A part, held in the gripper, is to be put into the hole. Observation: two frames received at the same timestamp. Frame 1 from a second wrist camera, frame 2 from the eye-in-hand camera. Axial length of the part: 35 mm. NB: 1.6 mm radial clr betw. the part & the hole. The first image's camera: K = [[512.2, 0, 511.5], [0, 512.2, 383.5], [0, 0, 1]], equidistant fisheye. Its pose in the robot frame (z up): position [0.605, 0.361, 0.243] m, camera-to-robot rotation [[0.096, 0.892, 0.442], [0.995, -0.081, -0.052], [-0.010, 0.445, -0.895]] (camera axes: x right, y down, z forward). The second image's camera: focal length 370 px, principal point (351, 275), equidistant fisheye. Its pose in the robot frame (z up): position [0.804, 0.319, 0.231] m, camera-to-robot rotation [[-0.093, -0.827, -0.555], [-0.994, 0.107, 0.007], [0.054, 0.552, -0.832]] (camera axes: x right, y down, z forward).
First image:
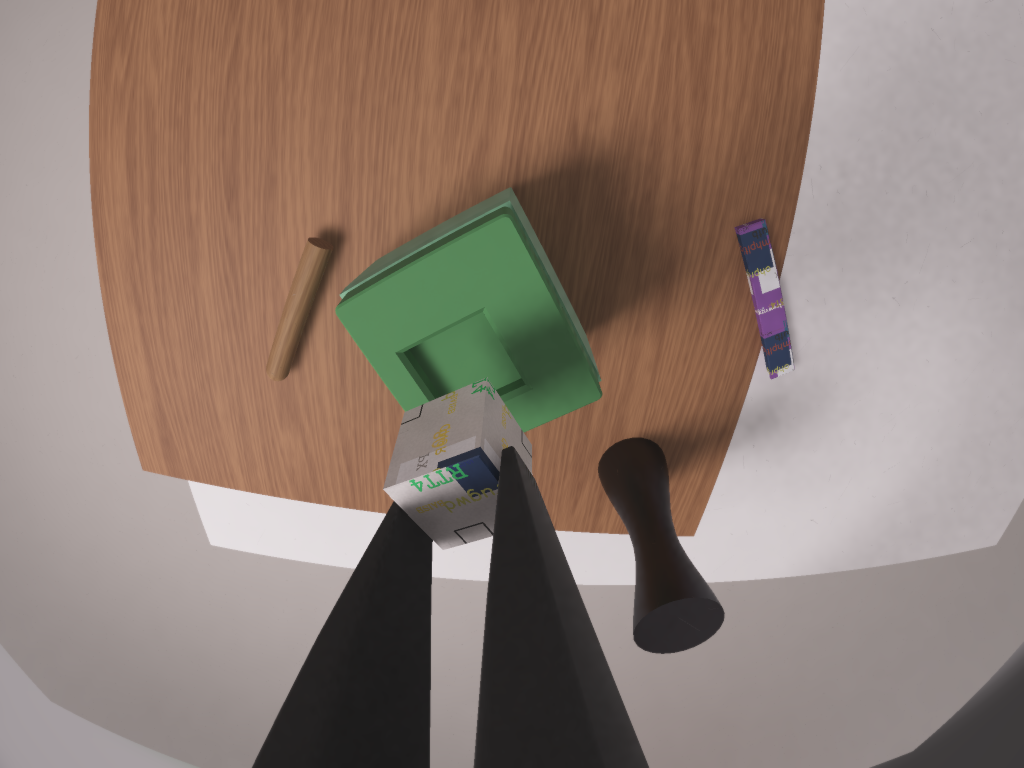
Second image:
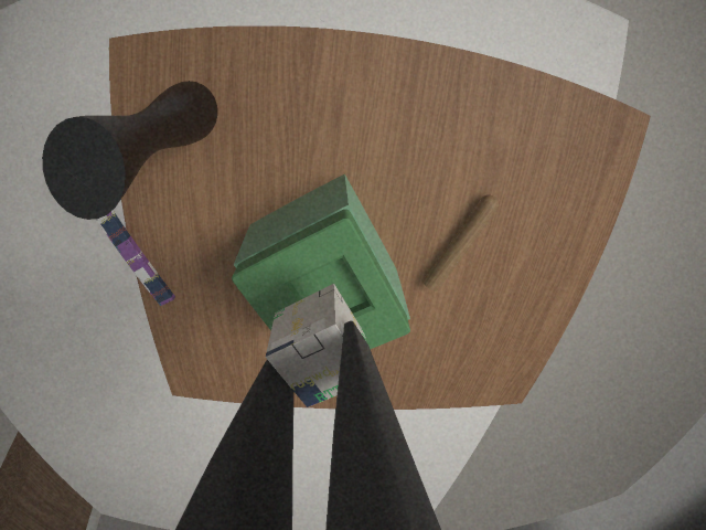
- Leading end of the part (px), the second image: (320, 323)
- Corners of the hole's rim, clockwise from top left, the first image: (402, 354), (482, 313), (525, 387), (449, 422)
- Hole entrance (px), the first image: (464, 371)
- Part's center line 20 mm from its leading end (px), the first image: (463, 471)
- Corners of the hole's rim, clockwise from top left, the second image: (286, 286), (342, 259), (370, 307), (317, 330)
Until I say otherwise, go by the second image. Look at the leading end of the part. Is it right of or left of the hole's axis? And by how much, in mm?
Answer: 3 mm left
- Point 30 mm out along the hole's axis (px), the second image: (327, 331)
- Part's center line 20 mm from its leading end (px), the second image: (320, 348)
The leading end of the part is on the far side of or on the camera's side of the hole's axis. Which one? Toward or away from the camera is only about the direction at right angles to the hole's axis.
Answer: Camera's side
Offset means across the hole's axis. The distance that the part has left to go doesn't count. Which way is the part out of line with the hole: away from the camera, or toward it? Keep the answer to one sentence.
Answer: It is out of line toward the camera.
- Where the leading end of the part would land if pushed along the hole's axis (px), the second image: (323, 289)
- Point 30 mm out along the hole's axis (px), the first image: (459, 415)
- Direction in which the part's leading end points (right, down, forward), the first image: [0.02, -0.58, 0.81]
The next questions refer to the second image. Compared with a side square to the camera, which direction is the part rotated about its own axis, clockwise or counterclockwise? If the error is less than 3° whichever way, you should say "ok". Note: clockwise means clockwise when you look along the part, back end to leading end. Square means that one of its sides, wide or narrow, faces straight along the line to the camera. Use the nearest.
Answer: Counterclockwise
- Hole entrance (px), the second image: (329, 297)
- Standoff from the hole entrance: 30 mm
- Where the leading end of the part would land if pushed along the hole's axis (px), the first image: (472, 382)
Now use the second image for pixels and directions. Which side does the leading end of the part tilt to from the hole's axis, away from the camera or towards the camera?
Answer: Away
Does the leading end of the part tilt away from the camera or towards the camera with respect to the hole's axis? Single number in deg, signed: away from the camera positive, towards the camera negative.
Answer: +6
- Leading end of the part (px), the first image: (469, 428)
